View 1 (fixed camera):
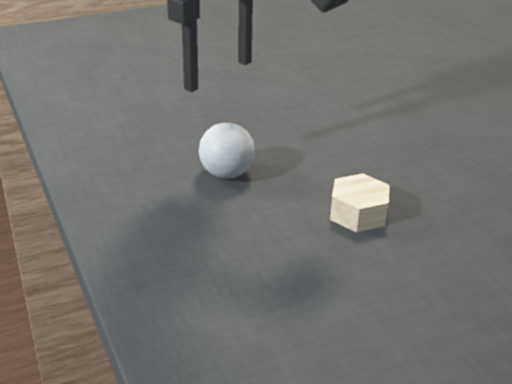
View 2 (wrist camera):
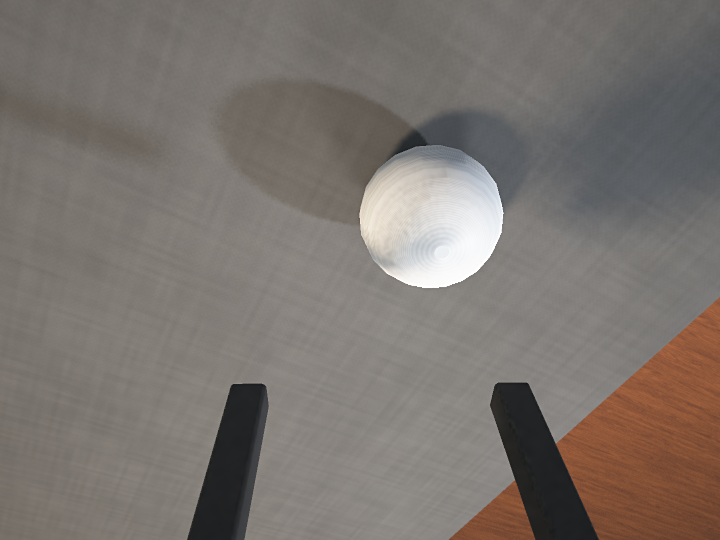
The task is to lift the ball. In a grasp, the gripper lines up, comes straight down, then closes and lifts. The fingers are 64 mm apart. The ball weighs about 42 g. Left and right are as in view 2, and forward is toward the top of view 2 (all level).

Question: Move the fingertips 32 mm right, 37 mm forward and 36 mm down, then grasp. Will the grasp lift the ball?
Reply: No.

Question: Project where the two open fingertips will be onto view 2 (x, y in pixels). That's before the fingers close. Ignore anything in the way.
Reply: (374, 220) and (579, 221)
